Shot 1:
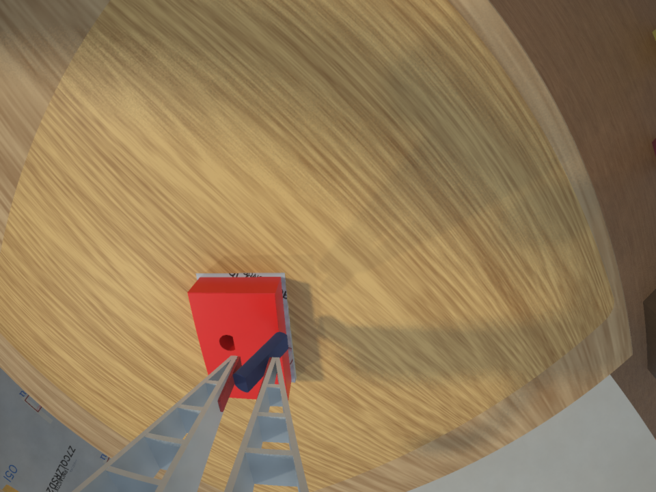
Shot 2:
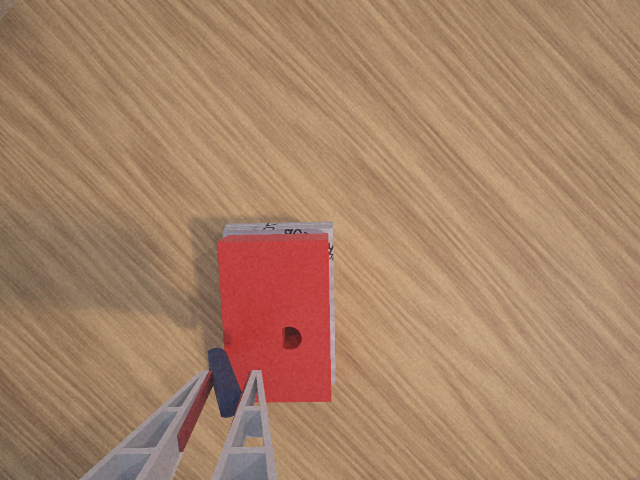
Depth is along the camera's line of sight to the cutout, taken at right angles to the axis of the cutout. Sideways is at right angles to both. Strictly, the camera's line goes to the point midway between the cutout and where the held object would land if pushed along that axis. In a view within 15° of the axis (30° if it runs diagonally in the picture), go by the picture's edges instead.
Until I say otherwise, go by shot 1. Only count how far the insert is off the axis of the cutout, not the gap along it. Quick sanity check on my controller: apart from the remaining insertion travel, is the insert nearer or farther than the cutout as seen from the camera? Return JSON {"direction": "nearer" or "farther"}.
{"direction": "nearer"}
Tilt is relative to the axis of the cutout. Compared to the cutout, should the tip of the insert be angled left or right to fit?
Left.
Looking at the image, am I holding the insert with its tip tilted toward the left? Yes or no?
No
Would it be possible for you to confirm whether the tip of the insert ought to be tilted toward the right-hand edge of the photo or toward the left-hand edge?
It ought to be tilted toward the left-hand edge.
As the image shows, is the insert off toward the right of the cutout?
Yes
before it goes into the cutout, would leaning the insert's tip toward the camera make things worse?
yes
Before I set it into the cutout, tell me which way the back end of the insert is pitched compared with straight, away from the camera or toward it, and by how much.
Away from the camera by 10°
